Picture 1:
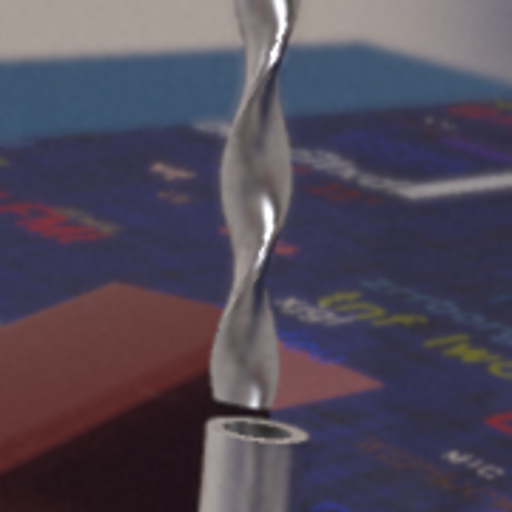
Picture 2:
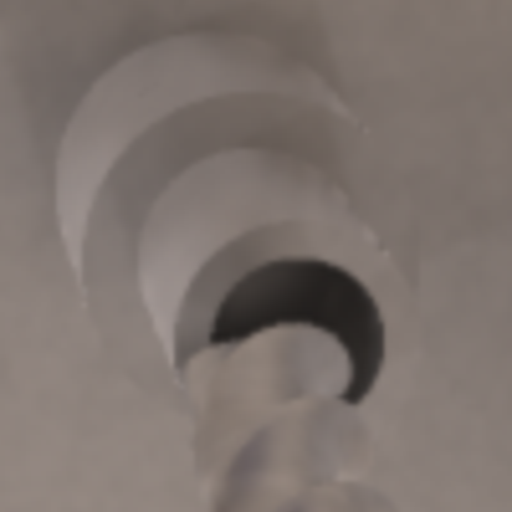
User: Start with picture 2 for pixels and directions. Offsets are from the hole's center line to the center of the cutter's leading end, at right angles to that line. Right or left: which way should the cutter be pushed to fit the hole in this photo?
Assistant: It should be pushed to the right.
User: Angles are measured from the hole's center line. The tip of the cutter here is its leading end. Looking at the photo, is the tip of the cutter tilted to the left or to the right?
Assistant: To the right.
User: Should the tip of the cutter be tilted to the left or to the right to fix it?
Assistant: The tip should be tilted to the left.
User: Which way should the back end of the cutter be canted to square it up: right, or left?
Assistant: It should be canted right.
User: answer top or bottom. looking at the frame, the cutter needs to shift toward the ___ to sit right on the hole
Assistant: top
